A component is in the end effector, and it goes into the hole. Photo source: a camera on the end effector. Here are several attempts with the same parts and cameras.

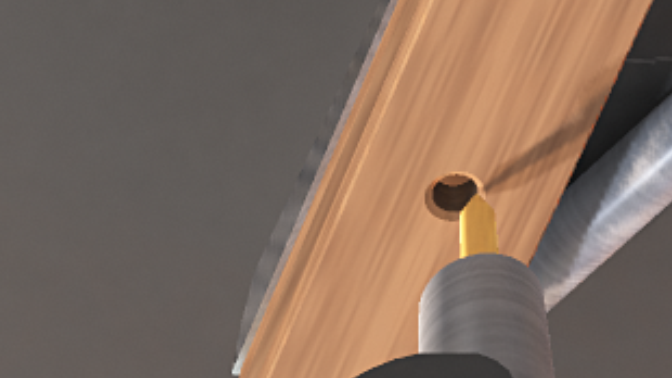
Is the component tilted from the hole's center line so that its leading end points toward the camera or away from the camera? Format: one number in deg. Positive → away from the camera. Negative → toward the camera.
5
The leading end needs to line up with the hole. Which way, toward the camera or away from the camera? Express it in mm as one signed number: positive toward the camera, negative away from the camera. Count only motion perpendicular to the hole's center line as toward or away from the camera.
0.1
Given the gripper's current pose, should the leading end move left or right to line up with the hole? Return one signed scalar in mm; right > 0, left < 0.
-2.5
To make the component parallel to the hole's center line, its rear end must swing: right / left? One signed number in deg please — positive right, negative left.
0
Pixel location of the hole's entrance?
(455, 196)
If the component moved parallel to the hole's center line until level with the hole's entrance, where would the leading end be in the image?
(476, 195)

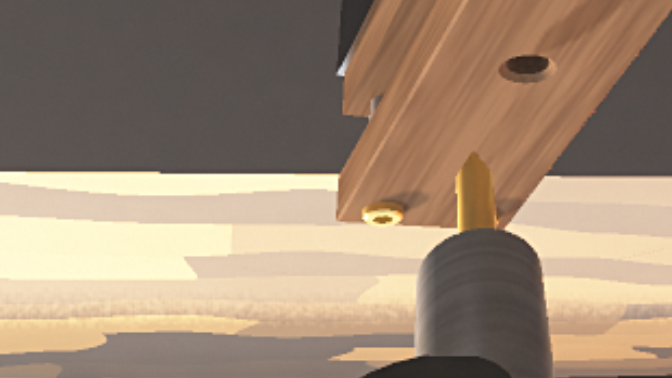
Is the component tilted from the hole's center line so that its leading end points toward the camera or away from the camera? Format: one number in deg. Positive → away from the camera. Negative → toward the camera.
34
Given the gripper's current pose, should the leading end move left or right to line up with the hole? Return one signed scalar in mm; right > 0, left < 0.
6.9
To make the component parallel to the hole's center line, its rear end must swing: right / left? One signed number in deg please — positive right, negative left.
-2
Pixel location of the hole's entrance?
(527, 69)
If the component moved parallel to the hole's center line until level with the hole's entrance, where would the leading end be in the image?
(473, 74)

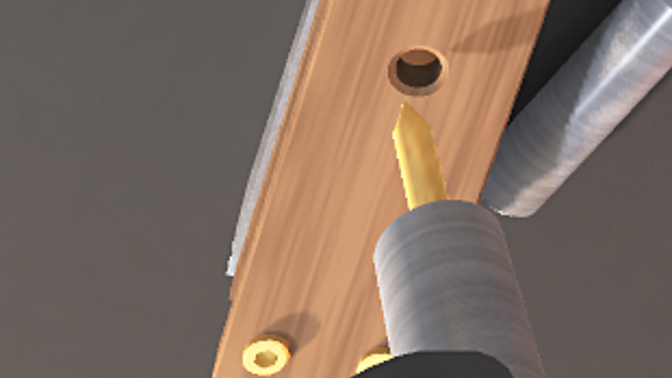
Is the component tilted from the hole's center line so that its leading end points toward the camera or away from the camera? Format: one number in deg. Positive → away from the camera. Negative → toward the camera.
-7
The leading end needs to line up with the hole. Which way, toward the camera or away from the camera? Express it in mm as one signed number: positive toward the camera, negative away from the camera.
0.3
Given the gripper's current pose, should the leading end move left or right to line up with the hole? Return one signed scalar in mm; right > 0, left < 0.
1.4
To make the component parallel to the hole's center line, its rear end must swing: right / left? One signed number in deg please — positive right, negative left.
-8
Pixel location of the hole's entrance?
(418, 71)
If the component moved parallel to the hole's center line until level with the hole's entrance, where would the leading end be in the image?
(406, 73)

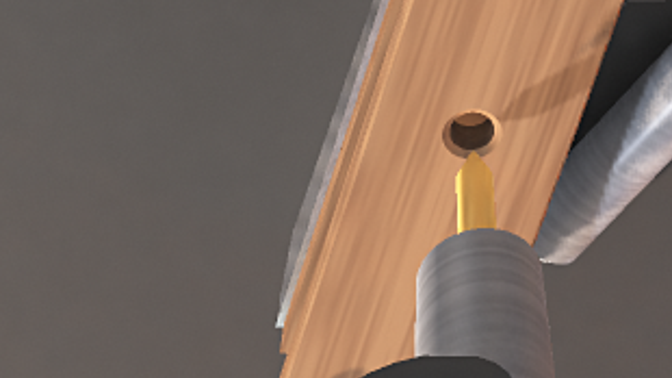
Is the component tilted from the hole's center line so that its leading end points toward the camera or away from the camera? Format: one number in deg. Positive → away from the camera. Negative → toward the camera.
0
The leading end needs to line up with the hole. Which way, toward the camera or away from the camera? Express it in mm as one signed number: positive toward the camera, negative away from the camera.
0.0
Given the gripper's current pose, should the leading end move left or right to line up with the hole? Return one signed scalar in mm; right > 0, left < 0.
0.0
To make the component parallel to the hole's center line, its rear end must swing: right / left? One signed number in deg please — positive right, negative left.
0
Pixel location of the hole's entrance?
(472, 134)
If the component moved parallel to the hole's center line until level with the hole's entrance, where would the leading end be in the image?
(472, 134)

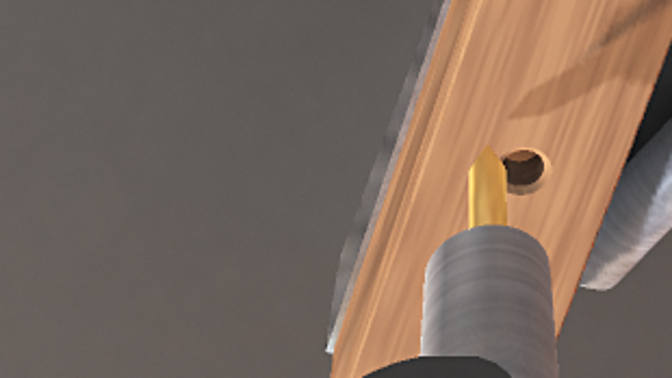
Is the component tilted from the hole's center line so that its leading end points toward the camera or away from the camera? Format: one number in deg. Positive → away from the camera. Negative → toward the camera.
0
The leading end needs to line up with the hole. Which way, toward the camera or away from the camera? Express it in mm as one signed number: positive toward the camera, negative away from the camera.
-6.8
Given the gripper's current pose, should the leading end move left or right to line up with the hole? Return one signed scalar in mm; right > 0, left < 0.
4.2
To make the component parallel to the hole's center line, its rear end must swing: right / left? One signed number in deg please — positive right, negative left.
1
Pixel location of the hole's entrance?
(522, 171)
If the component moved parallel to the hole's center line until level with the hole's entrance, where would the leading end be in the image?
(486, 130)

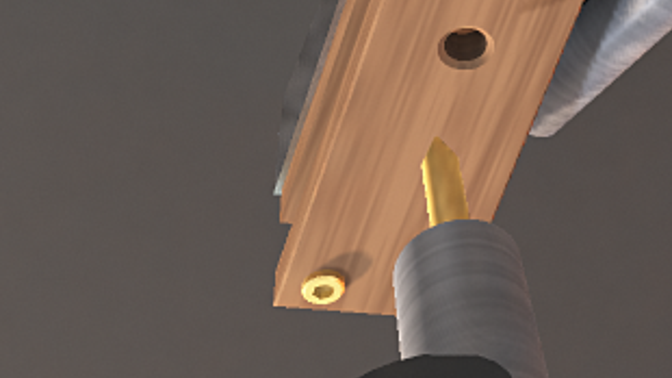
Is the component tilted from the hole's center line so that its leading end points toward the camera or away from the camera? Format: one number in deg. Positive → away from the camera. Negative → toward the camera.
8
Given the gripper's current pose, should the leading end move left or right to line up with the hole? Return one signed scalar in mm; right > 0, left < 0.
4.6
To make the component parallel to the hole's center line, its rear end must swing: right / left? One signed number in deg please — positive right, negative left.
-3
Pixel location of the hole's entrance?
(466, 48)
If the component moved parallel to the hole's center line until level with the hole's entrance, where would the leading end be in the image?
(431, 55)
